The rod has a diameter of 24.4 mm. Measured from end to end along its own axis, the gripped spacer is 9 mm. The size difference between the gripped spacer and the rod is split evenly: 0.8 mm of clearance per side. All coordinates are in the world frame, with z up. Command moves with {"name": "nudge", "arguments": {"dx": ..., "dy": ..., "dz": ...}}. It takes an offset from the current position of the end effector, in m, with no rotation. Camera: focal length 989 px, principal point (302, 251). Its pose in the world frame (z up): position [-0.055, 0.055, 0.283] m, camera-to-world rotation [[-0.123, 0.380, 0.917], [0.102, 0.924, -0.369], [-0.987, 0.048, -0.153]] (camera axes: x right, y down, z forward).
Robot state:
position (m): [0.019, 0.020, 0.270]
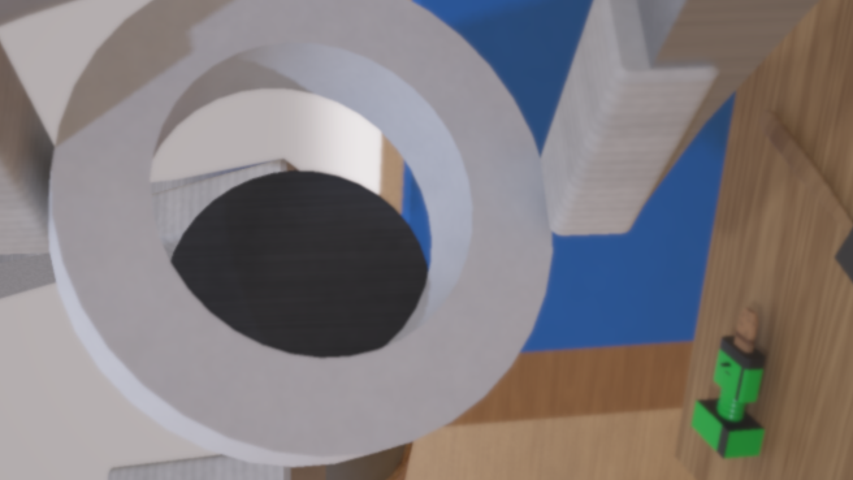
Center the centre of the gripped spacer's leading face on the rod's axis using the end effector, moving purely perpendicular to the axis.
{"name": "nudge", "arguments": {"dx": 0.000, "dy": 0.003, "dz": 0.000}}

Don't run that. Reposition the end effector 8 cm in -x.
{"name": "nudge", "arguments": {"dx": -0.080, "dy": 0.000, "dz": 0.000}}
